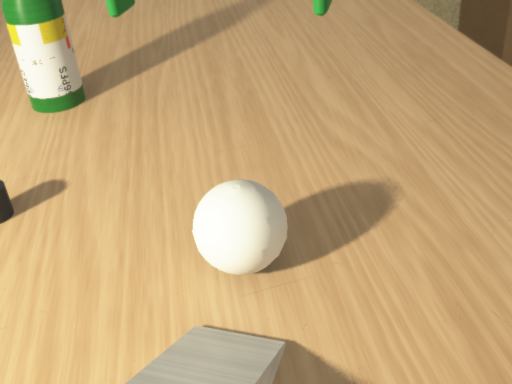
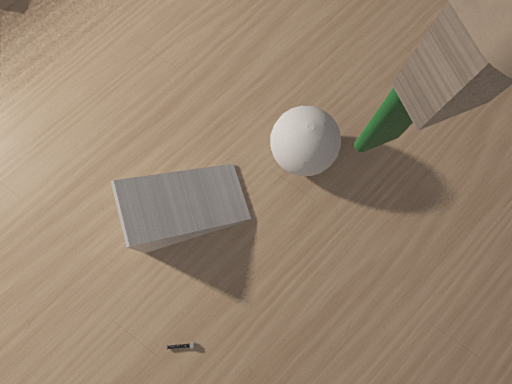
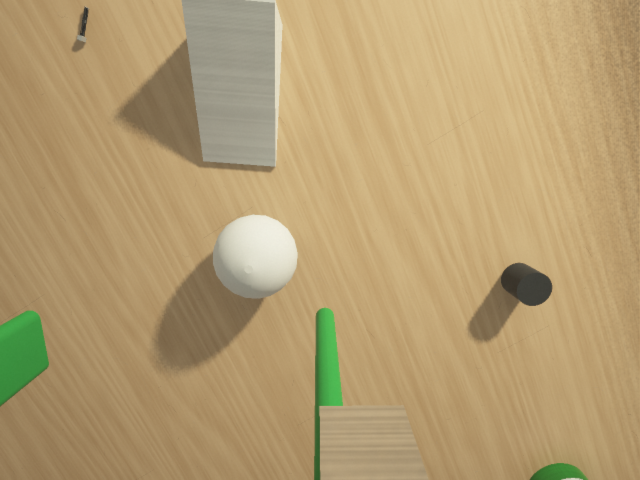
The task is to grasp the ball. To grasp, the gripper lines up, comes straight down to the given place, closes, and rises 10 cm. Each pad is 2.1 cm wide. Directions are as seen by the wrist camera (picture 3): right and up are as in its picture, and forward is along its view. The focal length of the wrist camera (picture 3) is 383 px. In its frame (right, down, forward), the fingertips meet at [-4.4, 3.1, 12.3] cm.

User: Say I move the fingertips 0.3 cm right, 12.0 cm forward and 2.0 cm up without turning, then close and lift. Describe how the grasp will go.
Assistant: It's held firmly, and lifts cleanly.

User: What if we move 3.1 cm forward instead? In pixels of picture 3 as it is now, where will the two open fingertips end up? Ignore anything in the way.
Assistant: [102, 318] and [316, 317]

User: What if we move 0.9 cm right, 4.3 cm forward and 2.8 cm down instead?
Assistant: [138, 377] and [336, 375]

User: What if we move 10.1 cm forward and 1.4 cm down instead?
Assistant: [170, 318] and [317, 317]

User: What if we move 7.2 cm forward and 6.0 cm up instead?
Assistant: [148, 183] and [317, 182]

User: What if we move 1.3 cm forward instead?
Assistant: [74, 329] and [317, 327]

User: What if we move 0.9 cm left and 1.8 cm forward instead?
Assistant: [58, 326] and [292, 324]

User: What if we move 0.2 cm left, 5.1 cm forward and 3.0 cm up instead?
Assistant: [122, 243] and [312, 241]

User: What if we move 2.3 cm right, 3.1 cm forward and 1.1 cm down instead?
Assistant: [158, 345] and [372, 343]
